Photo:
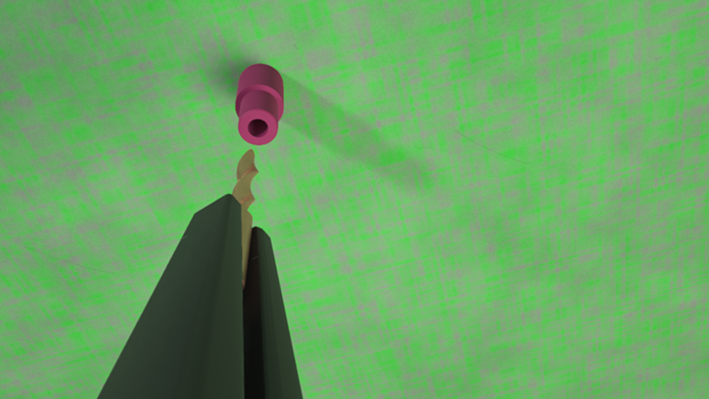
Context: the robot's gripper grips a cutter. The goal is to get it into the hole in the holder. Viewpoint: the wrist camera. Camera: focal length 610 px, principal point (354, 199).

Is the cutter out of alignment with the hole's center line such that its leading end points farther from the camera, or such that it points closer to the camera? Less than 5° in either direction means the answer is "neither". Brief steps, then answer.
Leading end at (249, 158)
20 mm back along its center line: (244, 189)
If it were straight, that would be at (246, 191)
The difference has a component of 2.1 px closer to the camera
At about 2.97 px/mm, that's 2.1 / 2.97 = 0.7 mm
Its back end leans asin(0.7 / 20) = 2° that way, so its leading end points farther from the camera
So: neither
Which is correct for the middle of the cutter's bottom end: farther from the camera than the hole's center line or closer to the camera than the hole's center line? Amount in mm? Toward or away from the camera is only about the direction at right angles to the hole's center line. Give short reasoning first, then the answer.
Leading end at (249, 158), hole at (258, 128)
Gap along the axis ≈ 18.8 mm
Pushed straight in, it lands at (252, 131)
Its miss has a component of 4.3 px farther from the camera
Scale that way ≈ 2.65 px/mm
Offset = 4.3 / 2.65 = 1.6 mm
So: 1.6 mm farther
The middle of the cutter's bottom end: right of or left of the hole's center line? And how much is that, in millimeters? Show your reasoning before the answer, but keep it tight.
Leading end at (249, 158), hole at (258, 128)
Gap along the axis ≈ 18.8 mm
Pushed straight in, it lands at (252, 131)
Its miss has a component of 5.5 px left
Scale that way ≈ 2.98 px/mm
Offset = 5.5 / 2.98 = 1.8 mm
So: 1.8 mm left
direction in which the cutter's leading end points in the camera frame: [-0.08, -0.50, 0.86]
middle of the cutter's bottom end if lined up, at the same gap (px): (256, 154)
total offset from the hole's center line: 2.5 mm
